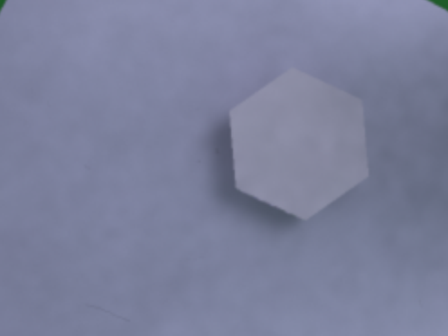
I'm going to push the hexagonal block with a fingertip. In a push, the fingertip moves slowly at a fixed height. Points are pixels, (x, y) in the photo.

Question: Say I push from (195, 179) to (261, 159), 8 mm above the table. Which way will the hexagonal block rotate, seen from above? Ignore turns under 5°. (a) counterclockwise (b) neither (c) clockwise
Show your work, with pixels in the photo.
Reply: In the photo, it goes mostly right.
The center of mass is at (298, 145).
The push's line passes through the center of mass.
Pushing right, through the center of mass, slides it with almost no turn.
Answer: b
